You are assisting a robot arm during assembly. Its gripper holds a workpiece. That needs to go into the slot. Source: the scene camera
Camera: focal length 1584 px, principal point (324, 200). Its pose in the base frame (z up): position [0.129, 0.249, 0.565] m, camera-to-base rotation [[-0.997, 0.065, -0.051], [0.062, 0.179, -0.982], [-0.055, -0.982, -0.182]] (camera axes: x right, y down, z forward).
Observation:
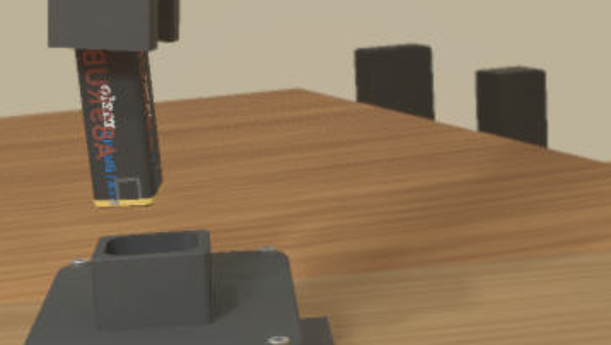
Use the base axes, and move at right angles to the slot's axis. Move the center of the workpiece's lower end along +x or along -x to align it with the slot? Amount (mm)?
-x, 4.4 mm
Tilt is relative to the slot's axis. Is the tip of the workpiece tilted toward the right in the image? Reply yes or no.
yes
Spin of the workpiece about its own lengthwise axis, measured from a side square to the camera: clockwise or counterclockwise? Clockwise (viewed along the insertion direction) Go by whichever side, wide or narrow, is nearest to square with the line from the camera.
clockwise
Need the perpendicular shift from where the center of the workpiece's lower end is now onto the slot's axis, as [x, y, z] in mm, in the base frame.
[-4.4, 4.4, 0.0]
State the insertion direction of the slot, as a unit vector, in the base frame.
[0.00, 0.00, -1.00]
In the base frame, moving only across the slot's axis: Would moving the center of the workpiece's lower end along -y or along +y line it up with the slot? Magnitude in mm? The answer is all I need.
+y, 4.4 mm
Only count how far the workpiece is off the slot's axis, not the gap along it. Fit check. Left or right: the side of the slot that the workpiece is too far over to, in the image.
Left
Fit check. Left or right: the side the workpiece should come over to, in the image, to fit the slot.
Right
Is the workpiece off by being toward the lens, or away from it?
Away from the lens, 4.7 mm.
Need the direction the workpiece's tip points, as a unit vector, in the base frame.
[-0.03, -0.15, -0.99]
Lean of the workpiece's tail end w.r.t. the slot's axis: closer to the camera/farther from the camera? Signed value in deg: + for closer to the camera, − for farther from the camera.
9
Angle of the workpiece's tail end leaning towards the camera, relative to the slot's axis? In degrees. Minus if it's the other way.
9
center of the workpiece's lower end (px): (129, 198)
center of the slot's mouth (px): (151, 243)
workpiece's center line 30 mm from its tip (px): (114, 70)
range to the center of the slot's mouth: 36.1 cm
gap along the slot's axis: 10.0 mm
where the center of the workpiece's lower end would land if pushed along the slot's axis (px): (133, 241)
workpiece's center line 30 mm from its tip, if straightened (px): (119, 66)
